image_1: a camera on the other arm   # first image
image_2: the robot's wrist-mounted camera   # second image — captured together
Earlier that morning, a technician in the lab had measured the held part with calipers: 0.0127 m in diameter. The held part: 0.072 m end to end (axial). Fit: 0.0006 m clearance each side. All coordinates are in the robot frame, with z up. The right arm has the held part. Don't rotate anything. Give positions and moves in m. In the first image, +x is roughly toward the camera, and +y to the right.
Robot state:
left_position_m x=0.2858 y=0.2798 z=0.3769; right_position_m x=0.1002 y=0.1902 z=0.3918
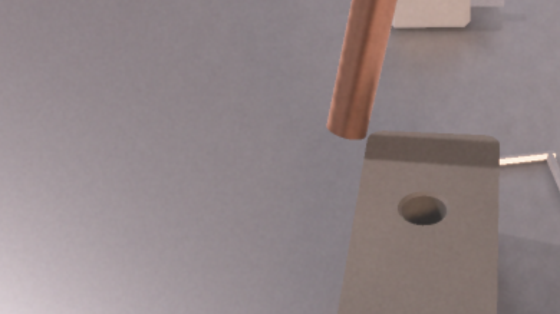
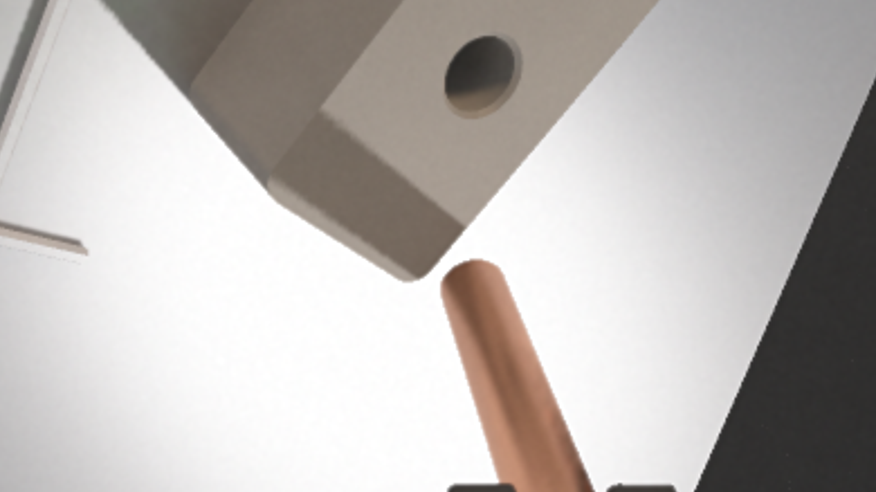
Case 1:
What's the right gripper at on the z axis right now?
0.3918

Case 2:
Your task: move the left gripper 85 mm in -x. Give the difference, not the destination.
x=-0.0850 y=0.0000 z=0.0000
